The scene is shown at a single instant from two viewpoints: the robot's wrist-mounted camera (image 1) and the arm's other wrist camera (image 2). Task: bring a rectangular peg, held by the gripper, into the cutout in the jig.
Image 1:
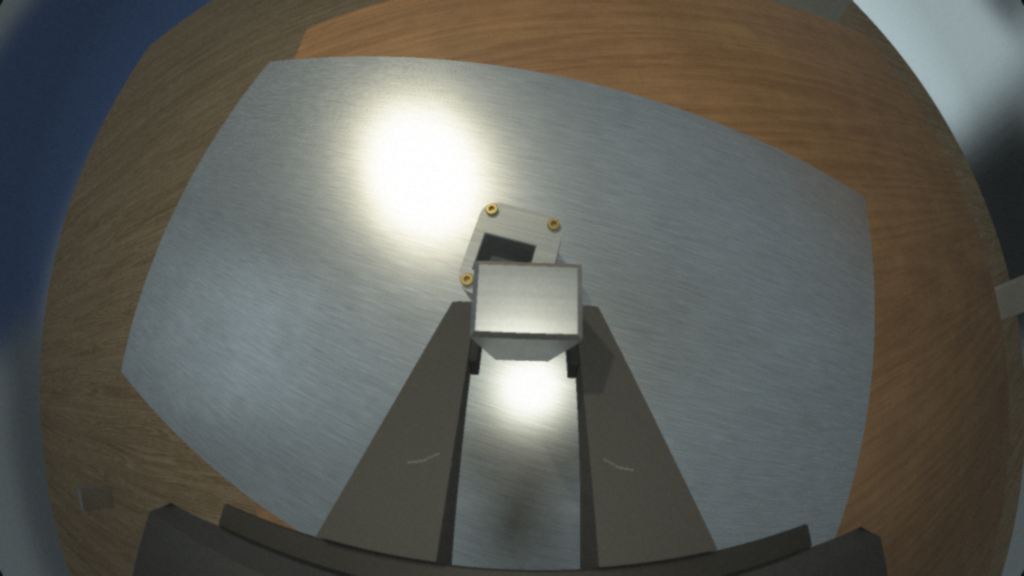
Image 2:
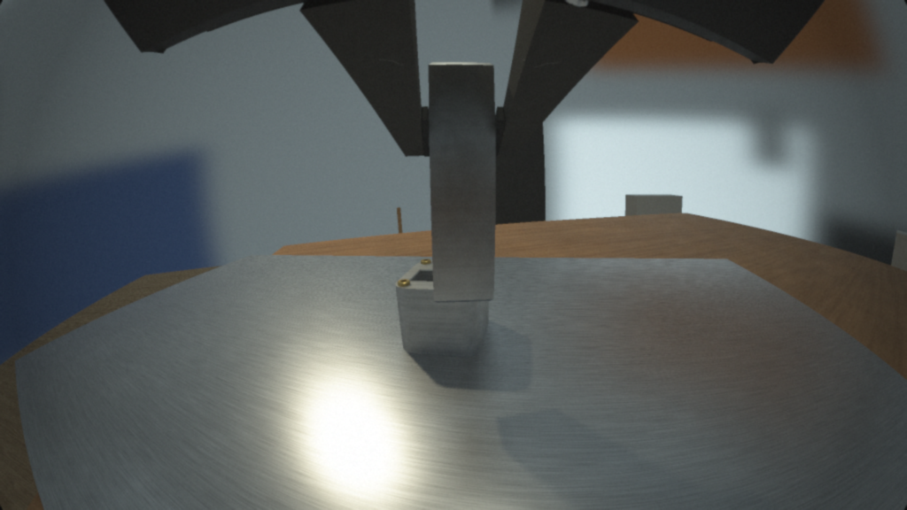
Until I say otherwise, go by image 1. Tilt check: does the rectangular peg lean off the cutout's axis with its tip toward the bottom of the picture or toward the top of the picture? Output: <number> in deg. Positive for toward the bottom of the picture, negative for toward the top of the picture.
-1
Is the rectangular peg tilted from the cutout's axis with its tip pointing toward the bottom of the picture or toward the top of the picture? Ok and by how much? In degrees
1° up
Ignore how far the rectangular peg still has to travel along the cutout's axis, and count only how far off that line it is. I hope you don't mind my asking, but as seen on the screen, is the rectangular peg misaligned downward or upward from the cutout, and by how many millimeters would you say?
Downward, 42 mm
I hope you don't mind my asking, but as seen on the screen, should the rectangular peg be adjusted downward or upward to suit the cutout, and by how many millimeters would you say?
Upward, 42 mm
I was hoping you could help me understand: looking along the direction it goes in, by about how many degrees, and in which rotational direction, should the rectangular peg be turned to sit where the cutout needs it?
14° clockwise
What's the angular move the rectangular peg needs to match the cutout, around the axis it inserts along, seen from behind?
14 degrees clockwise
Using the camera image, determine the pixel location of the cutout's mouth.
(504, 257)
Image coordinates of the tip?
(522, 342)
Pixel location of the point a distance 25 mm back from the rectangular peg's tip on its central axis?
(523, 336)
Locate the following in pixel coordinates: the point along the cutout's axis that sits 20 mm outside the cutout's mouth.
(501, 240)
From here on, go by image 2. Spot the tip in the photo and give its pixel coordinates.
(462, 294)
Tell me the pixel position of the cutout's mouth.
(438, 275)
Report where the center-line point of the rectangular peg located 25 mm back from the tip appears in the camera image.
(462, 234)
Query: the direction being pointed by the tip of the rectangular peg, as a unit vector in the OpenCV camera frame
[0.01, 0.96, 0.27]
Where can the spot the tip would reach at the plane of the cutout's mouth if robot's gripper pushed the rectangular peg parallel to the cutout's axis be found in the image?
(463, 304)
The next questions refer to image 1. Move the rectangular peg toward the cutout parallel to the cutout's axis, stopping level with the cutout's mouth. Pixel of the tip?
(522, 344)
